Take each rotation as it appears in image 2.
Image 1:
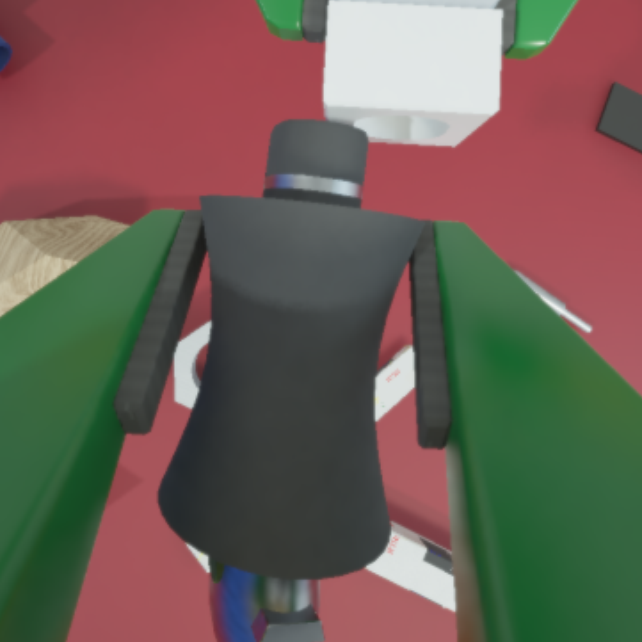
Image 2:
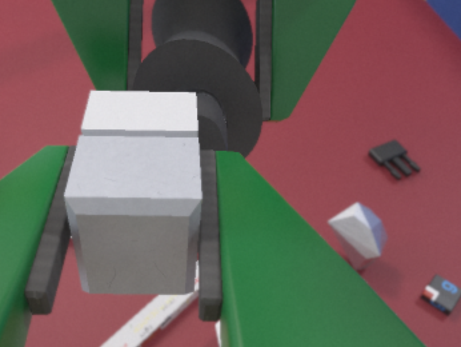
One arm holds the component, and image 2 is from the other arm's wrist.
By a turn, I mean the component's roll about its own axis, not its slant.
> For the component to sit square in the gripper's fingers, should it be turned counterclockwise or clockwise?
clockwise
